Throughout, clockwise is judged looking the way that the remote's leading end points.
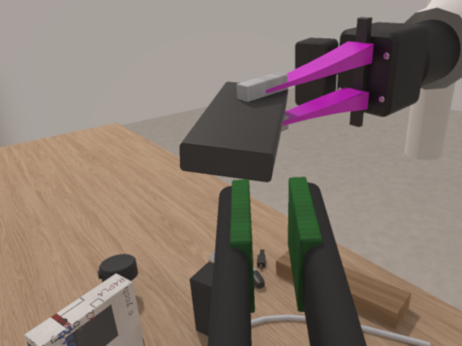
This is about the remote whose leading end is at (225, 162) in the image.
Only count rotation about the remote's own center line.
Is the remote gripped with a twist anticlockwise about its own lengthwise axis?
yes
